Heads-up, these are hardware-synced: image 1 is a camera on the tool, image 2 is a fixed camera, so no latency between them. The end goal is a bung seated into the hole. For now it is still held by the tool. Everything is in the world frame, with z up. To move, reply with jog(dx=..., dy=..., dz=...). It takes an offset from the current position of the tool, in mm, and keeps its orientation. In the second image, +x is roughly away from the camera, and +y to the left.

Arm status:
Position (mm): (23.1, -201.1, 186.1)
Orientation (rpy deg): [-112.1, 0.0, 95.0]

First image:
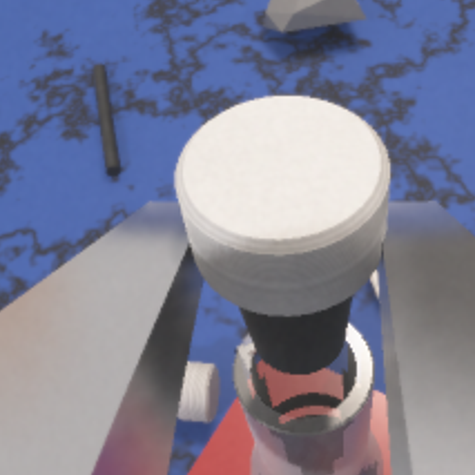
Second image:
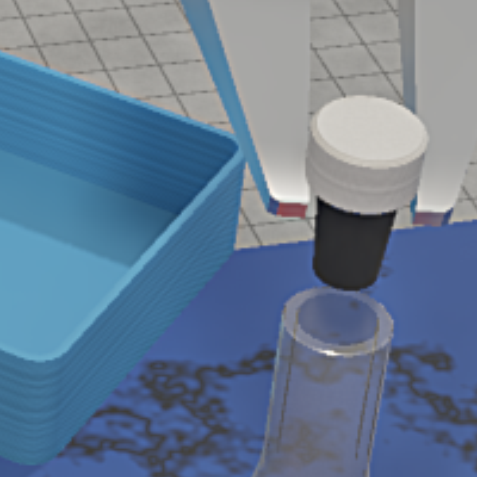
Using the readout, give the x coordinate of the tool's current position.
23.1
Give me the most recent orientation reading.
[-112.1, 0.0, 95.0]
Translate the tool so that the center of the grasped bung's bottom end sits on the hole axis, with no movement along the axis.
jog(dx=0.0, dy=0.0, dz=0.0)
